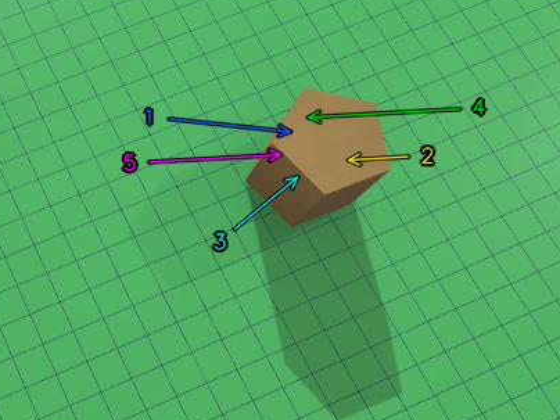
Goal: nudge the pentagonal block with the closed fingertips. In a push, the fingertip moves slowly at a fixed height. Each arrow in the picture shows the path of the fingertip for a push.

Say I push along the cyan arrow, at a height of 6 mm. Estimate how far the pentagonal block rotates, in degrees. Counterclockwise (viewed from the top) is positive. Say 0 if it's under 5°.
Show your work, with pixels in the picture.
The push goes from (234, 229) to (297, 177).
In the picture, it goes mostly right.
The center of mass is at (315, 159). Projected to the push's height, it's at (305, 170).
The push's line passes through the center of mass.
Pushing right, through the center of mass, slides it with almost no turn.
Answer: 0
